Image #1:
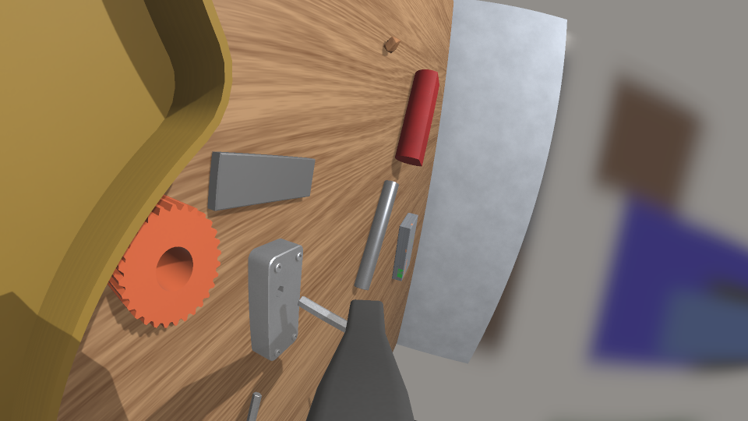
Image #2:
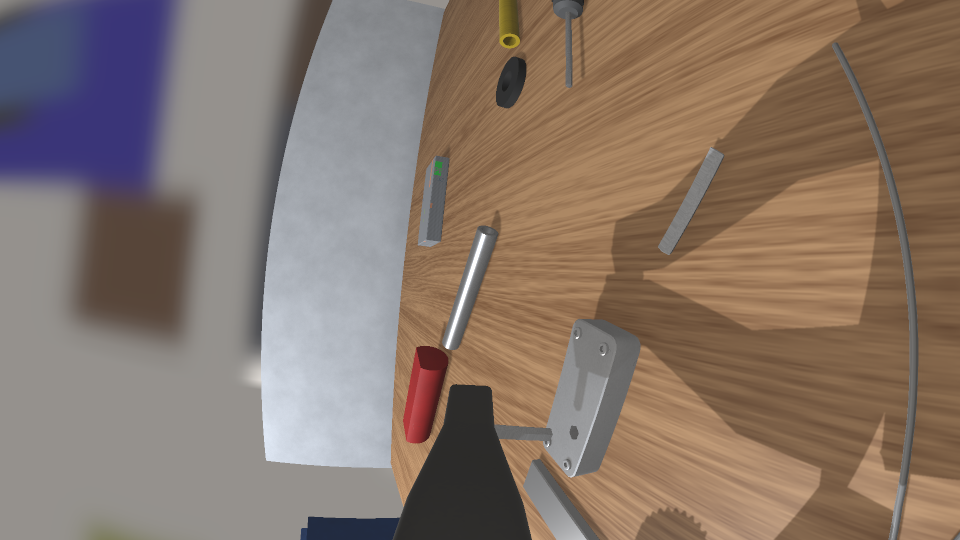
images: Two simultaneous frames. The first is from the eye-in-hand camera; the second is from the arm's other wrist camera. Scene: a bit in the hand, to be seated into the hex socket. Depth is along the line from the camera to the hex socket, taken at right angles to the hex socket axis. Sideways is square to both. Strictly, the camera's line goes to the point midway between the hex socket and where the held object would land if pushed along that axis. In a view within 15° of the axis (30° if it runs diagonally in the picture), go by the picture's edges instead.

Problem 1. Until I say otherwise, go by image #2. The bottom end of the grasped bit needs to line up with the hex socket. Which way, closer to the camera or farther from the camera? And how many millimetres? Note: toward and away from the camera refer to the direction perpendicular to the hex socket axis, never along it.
0.2 mm closer
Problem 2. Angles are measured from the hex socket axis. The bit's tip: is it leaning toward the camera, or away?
away
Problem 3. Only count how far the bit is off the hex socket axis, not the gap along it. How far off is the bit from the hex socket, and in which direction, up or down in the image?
0.7 mm up
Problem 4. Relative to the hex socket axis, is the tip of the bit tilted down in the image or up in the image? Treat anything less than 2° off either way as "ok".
Down
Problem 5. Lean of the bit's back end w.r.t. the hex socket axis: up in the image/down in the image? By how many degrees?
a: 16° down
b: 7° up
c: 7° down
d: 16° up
b
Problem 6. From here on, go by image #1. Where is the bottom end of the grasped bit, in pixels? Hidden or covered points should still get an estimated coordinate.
(300, 300)
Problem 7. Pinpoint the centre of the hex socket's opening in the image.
(279, 291)
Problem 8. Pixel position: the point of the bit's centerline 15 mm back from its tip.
(327, 316)
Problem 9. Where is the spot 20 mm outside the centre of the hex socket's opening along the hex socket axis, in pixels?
(315, 306)
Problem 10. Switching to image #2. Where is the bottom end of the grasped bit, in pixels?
(548, 434)
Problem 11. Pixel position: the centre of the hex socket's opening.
(573, 432)
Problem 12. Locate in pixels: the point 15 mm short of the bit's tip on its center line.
(516, 432)
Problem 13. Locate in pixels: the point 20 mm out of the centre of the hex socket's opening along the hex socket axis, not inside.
(530, 438)
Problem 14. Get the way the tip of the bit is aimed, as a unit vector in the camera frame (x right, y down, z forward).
[0.89, 0.27, 0.38]
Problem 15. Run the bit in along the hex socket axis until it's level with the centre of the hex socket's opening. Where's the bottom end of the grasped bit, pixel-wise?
(573, 431)
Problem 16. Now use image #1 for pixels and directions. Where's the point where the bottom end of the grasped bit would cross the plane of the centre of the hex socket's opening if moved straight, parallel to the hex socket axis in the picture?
(280, 291)
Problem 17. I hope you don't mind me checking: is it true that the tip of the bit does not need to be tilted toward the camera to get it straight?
Yes
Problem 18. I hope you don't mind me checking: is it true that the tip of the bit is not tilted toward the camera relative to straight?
No
